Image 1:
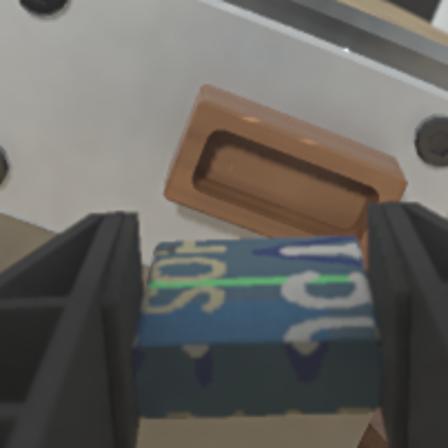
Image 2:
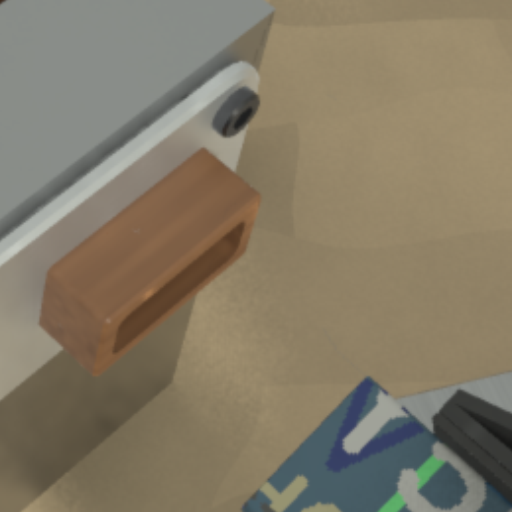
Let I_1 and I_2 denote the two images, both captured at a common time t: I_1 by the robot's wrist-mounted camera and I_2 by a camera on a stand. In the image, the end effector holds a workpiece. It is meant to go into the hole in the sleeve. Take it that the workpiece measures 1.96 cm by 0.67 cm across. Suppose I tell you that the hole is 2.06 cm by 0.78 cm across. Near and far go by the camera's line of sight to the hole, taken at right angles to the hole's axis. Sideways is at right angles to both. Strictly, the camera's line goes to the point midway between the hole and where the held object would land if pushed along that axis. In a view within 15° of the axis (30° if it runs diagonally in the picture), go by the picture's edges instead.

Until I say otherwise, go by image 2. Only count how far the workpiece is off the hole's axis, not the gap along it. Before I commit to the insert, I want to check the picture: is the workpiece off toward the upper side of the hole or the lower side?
It's off toward the lower side in the picture.
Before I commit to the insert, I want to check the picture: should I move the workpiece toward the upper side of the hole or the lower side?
Move it toward the upper side in the picture.
